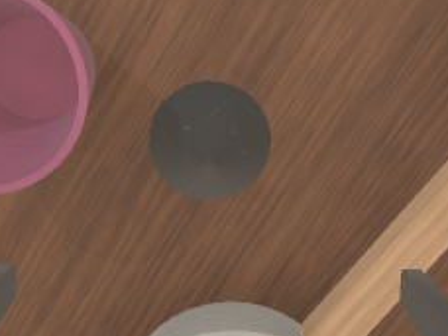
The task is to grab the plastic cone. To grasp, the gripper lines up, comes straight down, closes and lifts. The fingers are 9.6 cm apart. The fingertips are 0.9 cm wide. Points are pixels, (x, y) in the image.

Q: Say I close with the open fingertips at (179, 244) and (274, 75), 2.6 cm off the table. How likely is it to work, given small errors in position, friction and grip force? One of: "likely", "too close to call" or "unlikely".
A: unlikely
